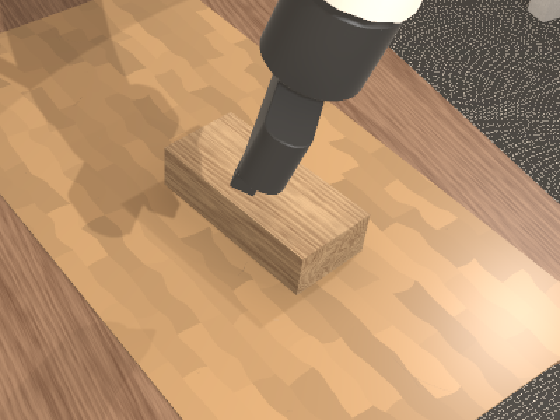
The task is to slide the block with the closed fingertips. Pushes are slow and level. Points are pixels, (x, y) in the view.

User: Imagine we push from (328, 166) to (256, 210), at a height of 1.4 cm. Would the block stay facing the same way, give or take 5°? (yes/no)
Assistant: no
